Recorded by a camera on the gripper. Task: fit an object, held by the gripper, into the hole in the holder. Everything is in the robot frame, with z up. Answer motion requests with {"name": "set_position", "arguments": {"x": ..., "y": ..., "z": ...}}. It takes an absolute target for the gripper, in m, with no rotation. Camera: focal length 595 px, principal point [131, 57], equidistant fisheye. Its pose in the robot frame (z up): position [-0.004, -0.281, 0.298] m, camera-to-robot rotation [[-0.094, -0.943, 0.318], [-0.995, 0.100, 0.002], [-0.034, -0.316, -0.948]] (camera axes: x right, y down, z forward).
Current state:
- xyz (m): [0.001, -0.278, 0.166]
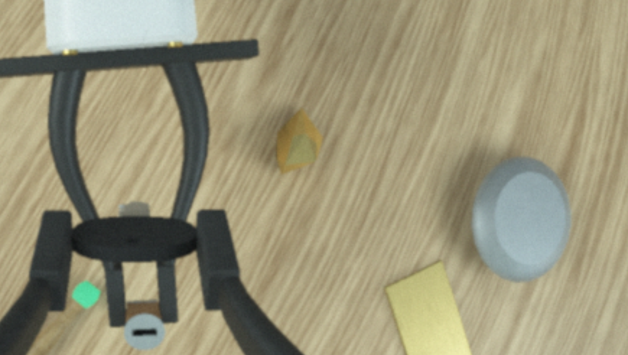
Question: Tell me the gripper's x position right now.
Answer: 0.001
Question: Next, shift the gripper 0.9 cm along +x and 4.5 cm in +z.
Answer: {"name": "set_position", "arguments": {"x": 0.010, "y": -0.278, "z": 0.211}}
